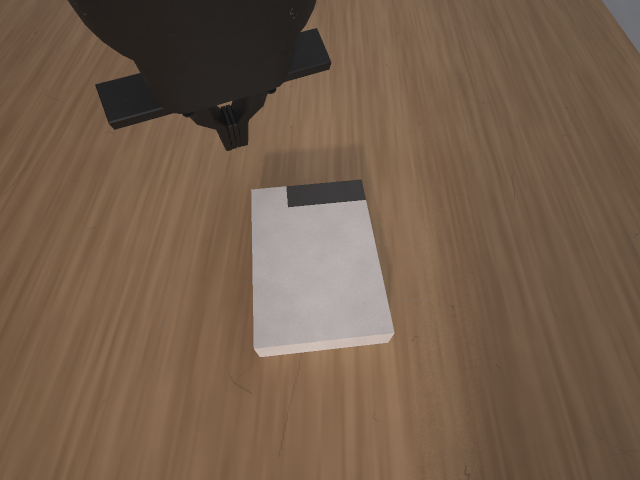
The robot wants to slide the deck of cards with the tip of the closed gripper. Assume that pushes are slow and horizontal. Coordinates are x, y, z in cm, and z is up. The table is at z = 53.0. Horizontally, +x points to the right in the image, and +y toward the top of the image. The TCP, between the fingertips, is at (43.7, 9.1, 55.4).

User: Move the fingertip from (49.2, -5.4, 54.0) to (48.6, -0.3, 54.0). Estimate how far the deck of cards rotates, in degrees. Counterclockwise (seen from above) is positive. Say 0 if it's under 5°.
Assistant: 0
